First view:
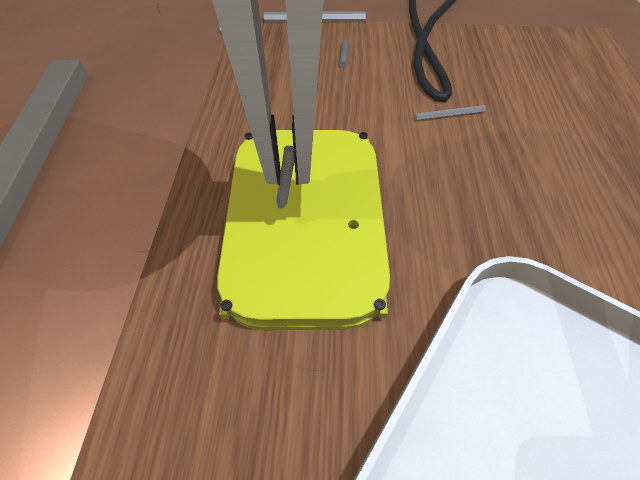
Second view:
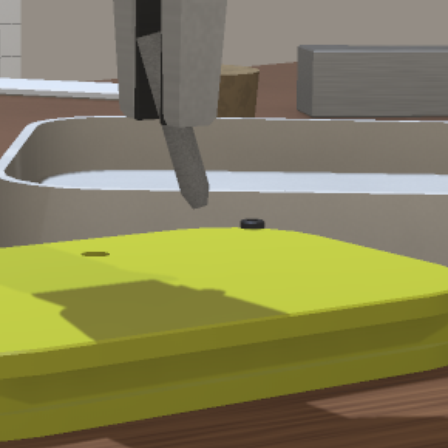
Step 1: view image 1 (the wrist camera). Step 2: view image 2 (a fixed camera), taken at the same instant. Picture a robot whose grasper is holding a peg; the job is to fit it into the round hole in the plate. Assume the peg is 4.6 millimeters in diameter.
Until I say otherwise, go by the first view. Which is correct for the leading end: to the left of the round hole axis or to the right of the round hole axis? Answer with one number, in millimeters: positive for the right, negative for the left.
-31
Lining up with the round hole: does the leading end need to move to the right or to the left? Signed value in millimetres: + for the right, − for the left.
31
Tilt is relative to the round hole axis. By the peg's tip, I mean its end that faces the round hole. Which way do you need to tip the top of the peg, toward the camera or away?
toward
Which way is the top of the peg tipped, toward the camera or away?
away
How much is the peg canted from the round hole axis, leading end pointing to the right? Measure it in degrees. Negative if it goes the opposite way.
-11
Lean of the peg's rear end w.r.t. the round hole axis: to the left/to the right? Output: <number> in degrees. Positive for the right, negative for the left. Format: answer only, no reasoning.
11
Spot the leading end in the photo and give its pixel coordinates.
(280, 206)
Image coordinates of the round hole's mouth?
(353, 224)
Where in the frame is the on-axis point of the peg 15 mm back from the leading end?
(285, 177)
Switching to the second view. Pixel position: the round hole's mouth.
(95, 254)
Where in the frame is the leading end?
(200, 206)
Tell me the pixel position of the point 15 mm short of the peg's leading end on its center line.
(174, 115)
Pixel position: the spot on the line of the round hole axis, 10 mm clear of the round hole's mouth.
(96, 196)
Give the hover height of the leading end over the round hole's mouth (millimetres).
13
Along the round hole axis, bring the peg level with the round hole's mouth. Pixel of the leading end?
(198, 284)
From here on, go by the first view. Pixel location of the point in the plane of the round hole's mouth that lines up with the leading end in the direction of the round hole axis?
(283, 224)
